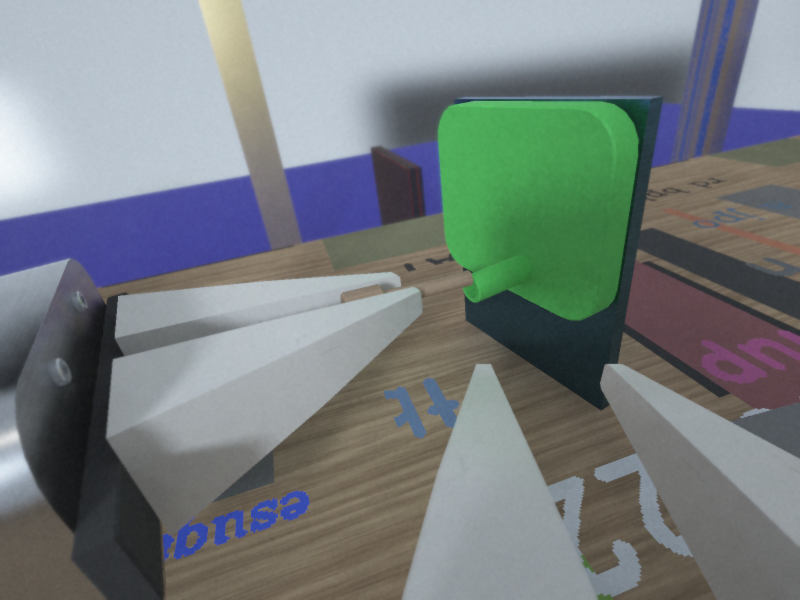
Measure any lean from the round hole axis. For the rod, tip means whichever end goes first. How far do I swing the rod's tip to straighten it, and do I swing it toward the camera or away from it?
6°, away from the camera

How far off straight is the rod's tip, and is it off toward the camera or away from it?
6°, toward the camera

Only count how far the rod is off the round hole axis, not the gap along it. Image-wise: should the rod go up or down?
Down

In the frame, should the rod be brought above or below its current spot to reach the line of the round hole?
Below

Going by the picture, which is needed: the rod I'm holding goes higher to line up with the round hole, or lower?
lower

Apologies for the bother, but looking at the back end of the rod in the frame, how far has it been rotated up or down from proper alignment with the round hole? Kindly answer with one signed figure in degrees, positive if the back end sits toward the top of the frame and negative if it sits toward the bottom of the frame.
+7°

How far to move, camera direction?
3 mm away from the camera.

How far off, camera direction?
3 mm too close to the camera.
